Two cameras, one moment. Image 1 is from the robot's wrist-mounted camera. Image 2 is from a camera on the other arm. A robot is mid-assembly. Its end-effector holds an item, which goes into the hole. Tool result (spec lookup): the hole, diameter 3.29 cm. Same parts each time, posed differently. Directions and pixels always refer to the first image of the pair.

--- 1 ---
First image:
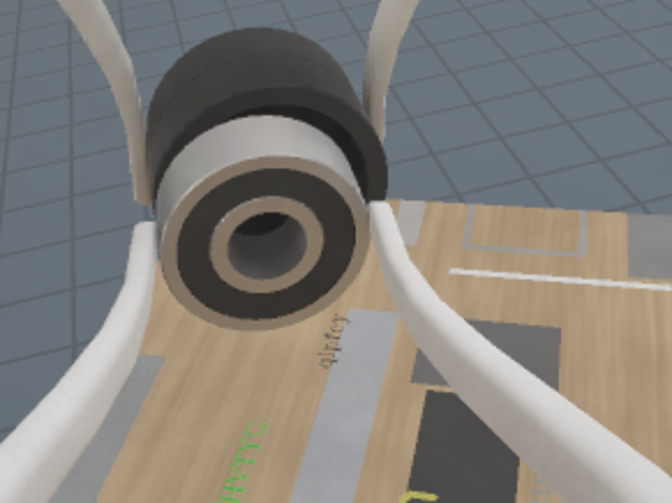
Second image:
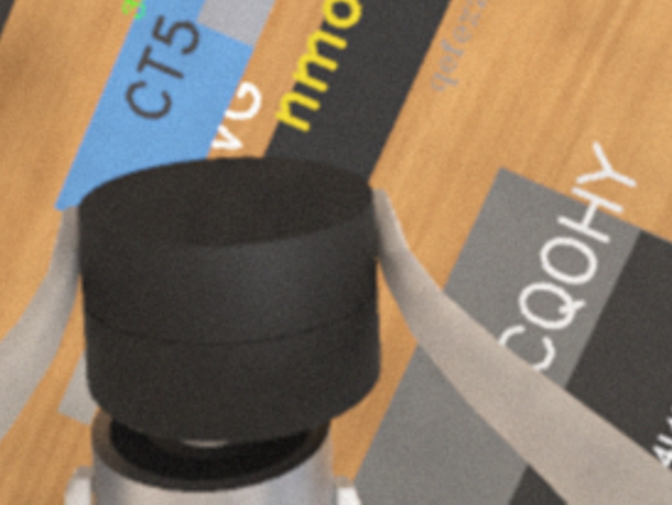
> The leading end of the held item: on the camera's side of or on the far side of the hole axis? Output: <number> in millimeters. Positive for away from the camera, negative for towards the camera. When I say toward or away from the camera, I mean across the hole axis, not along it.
-3

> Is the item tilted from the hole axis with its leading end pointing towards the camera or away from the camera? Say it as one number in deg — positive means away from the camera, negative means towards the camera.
-2

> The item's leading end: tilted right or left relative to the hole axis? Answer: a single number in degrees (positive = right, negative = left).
+1
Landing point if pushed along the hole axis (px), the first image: [251, 183]

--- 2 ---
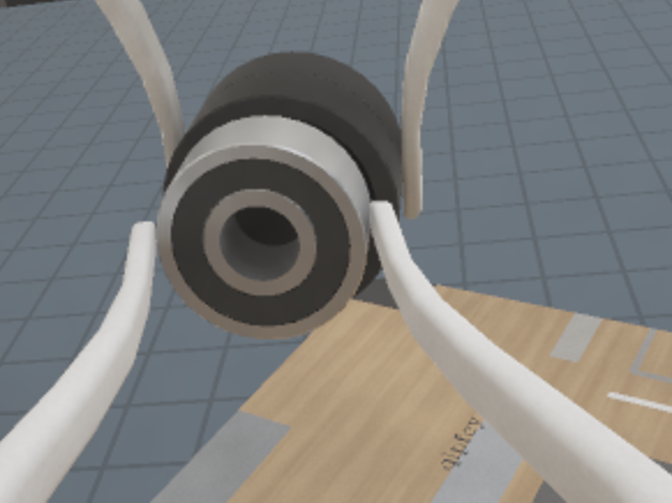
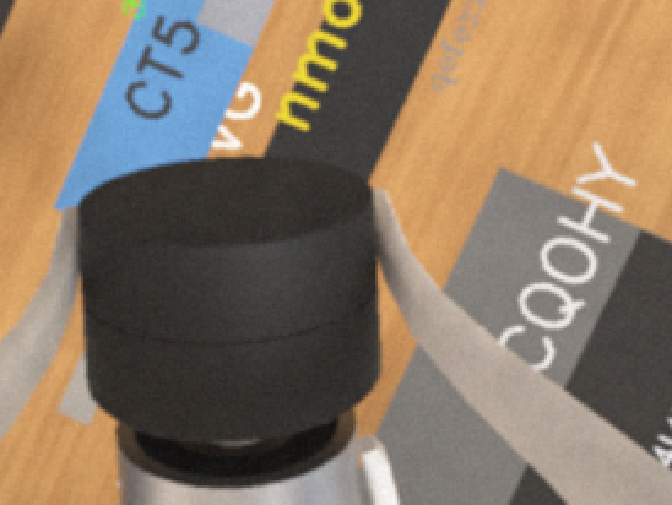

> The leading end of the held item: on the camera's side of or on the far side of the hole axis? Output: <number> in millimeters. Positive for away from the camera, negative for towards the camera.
-2

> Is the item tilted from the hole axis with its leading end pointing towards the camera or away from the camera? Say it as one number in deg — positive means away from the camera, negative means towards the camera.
0

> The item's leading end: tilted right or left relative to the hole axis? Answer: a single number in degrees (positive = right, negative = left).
0
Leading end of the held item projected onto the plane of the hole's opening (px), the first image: [277, 194]

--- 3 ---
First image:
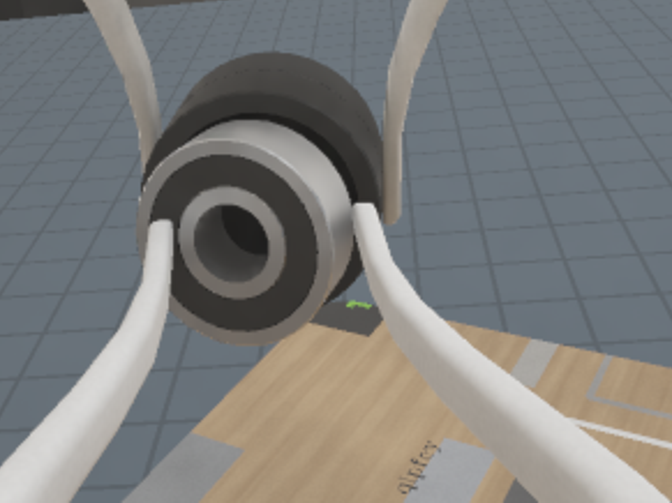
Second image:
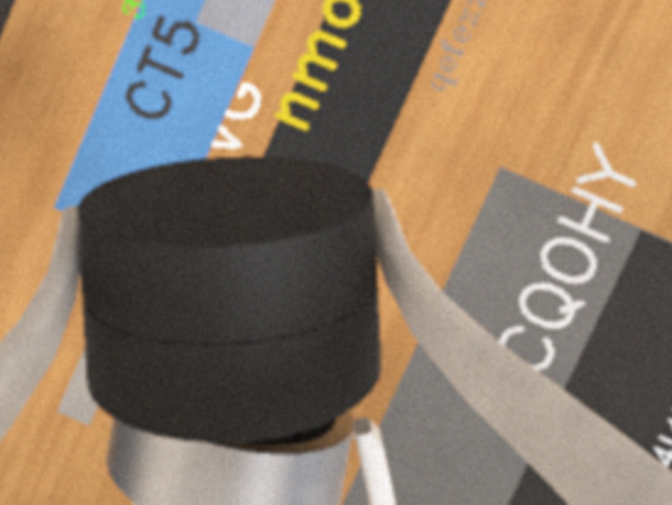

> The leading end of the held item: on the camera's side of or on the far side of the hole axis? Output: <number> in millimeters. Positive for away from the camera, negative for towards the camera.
0

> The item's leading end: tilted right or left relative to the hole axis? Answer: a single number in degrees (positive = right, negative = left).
+14
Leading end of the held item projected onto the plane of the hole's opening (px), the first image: [260, 207]

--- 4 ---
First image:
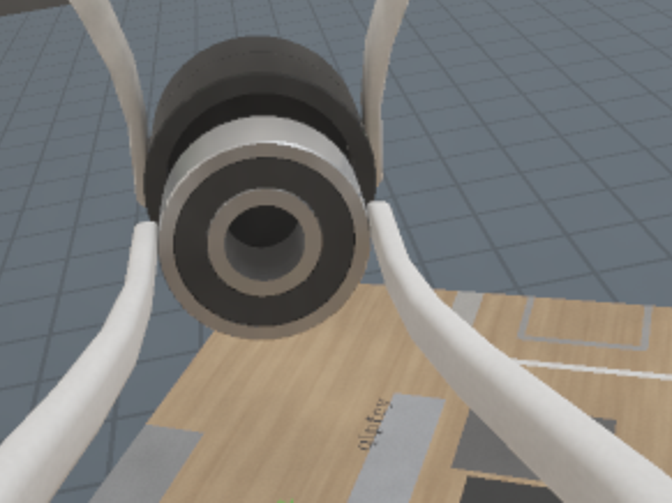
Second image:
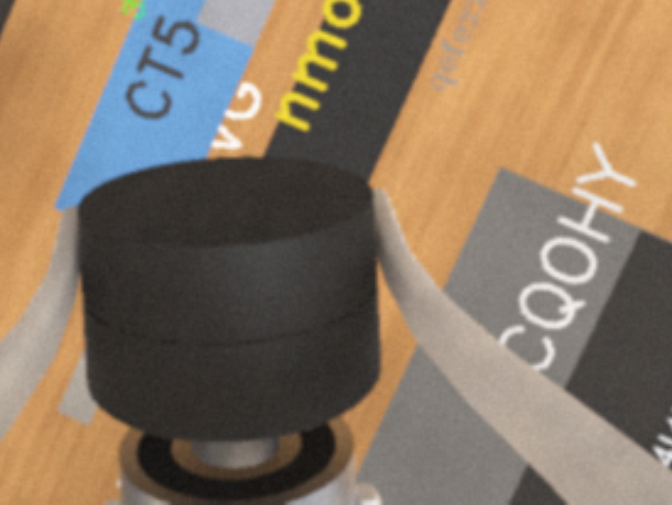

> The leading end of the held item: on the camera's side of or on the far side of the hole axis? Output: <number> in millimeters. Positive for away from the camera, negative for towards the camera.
0

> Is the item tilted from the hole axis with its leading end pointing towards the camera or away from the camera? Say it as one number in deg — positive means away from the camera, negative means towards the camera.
0

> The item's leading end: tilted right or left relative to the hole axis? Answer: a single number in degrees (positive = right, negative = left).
0
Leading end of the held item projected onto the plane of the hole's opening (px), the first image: [259, 185]

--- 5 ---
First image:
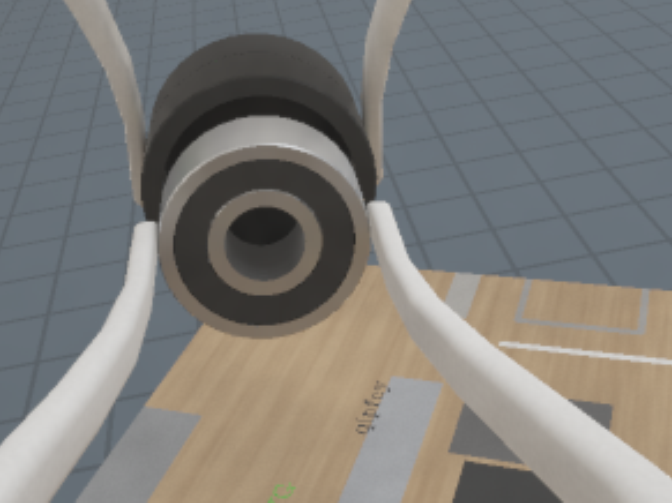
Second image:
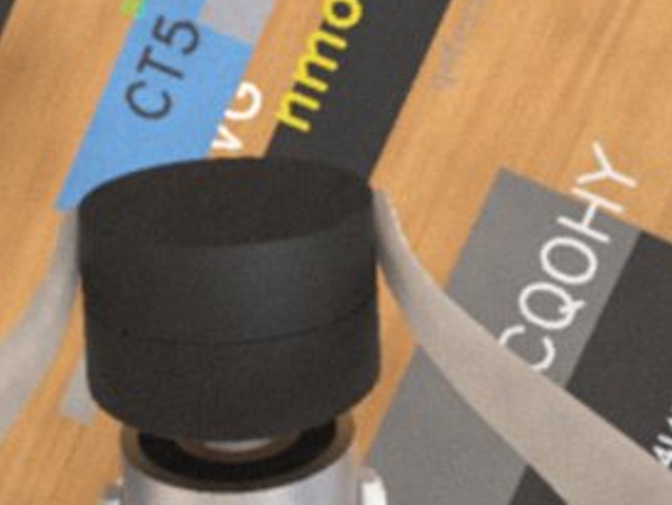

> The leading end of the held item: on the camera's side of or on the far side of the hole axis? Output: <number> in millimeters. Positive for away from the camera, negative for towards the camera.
0

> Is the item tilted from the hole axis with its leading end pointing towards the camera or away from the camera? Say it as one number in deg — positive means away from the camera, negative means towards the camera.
0

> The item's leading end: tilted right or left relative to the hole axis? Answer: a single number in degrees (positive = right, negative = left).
0
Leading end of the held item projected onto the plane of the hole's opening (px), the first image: [259, 187]

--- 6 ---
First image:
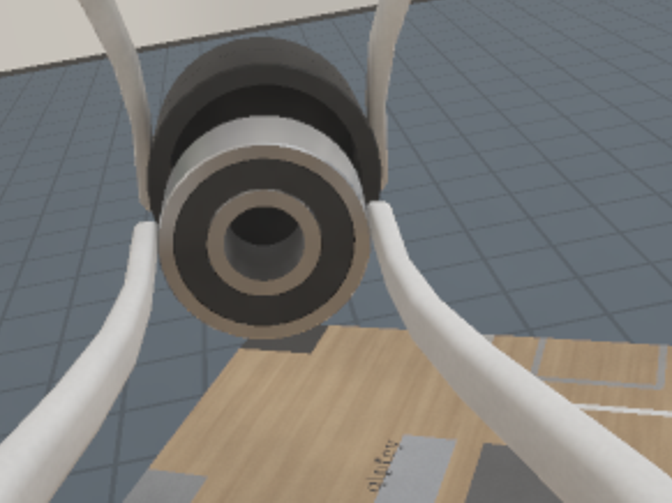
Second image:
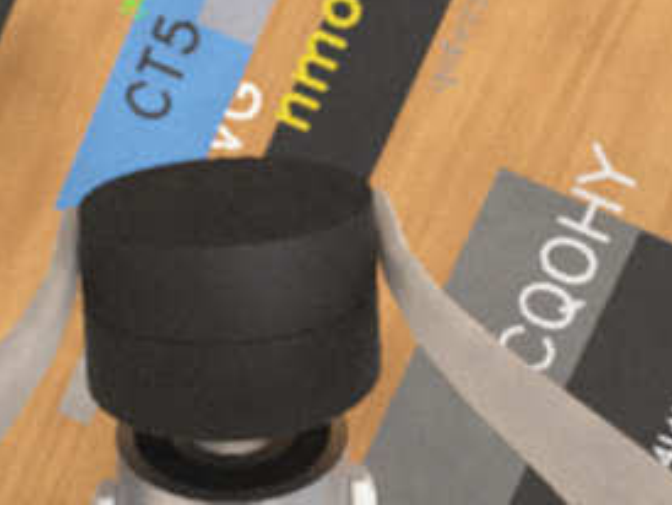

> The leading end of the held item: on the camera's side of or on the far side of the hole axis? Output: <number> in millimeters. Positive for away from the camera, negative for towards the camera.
+2

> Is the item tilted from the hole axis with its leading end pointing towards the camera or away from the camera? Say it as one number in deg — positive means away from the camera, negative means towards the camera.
-6

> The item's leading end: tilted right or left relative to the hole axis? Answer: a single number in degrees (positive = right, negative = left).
+2
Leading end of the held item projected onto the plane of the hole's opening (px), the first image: [261, 191]
